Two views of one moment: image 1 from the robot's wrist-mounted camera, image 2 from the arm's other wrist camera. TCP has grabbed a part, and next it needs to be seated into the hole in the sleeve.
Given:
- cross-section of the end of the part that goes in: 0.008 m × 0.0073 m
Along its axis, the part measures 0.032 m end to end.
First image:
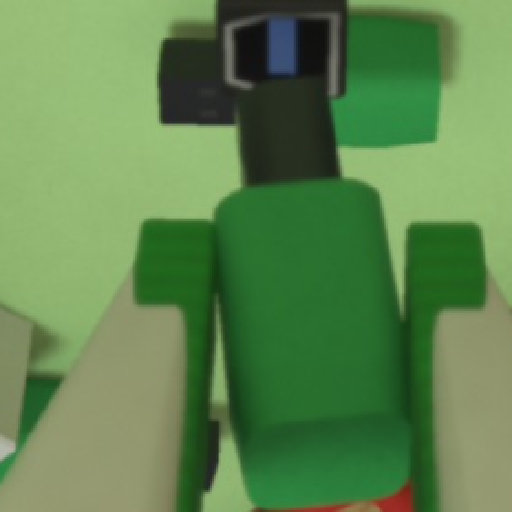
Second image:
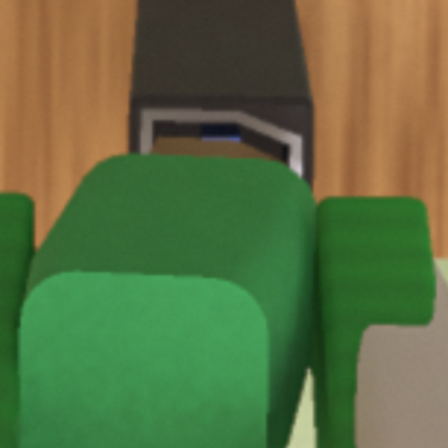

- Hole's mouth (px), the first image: [281, 54]
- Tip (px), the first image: [280, 110]
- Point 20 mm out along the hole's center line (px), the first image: [276, 250]
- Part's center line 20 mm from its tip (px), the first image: [308, 317]
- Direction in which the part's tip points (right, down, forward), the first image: [-0.12, -0.65, 0.75]
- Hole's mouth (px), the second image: [220, 195]
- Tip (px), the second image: [222, 208]
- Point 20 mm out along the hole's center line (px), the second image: [225, 300]
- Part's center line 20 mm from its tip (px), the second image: [176, 314]
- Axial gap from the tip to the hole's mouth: 5 mm
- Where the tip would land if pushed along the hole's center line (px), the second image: [221, 182]
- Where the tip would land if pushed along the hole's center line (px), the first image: [281, 60]
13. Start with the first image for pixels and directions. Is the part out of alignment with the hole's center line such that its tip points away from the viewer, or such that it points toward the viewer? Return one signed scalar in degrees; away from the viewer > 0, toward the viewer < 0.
0
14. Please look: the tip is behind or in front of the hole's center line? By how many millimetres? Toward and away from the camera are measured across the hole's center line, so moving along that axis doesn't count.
1 mm behind
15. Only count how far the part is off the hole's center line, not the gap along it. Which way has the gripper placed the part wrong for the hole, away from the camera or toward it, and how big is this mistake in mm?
Away from the camera, 1 mm.
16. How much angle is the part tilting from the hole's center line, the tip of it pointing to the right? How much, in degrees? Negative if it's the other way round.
-7
